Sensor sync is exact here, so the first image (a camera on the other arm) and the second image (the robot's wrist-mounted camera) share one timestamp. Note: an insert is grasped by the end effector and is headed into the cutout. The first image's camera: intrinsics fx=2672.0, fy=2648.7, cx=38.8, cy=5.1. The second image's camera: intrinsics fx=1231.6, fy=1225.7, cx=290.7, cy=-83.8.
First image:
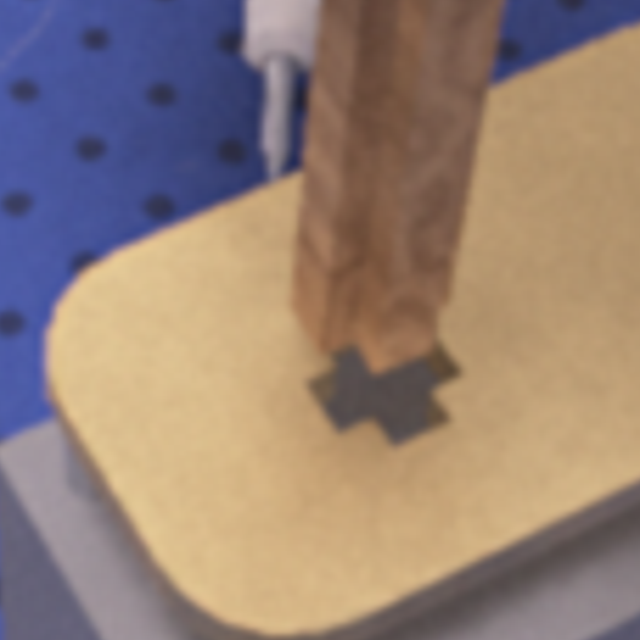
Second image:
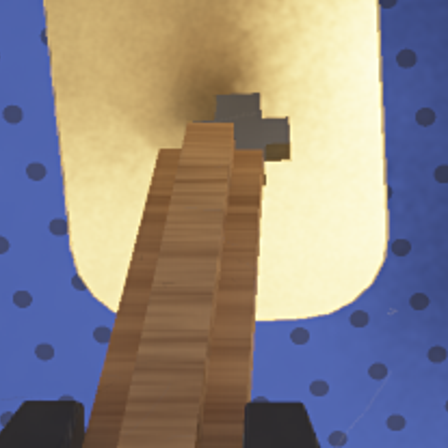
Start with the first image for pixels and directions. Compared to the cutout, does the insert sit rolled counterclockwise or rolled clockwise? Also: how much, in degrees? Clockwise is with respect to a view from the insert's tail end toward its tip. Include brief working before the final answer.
Across its tip, its midline runs from (304, 330) to (432, 280)
Matched to the cutout, that would run from (306, 334) to (430, 277)
So it's rolled about 4° clockwise
=> 4 deg clockwise

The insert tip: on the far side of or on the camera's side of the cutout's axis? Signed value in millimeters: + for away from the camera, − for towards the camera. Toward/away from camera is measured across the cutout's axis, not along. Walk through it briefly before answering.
The first image: tip at (369, 305), cutout at (383, 378)
The second image: tip at (211, 170), cutout at (239, 141)
Let g be the gap along the axis, d the offset away from the first image's camera, and s the offset to the right in the first image
s ≈ -2.0 mm
In the first image it looks 5.4 mm out along the axis: 0.53 g + 0.85 d + 0.01 s = 5.4
In the second image it looks 3.5 mm out along the axis: 0.41 g - 0.45 d - 0.8 s = 3.5
Solving: g = 6.9 mm, d = 2.1 mm
=> 2.1

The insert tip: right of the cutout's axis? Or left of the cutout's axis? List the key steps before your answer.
Tip at (369, 305), cutout at (383, 378)
Gap along the axis ≈ 7.0 mm
Pushed straight in, it lands at (362, 352)
Its miss has a component of 25.0 px left
Scale that way ≈ 12.69 px/mm
Offset = 25.0 / 12.69 = 2.0 mm
=> left
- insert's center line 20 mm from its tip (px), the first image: (390, 155)
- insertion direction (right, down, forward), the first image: [0.02, 0.63, 0.77]
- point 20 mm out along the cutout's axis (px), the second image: (230, 223)
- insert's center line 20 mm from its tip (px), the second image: (197, 262)
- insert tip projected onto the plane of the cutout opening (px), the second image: (215, 144)
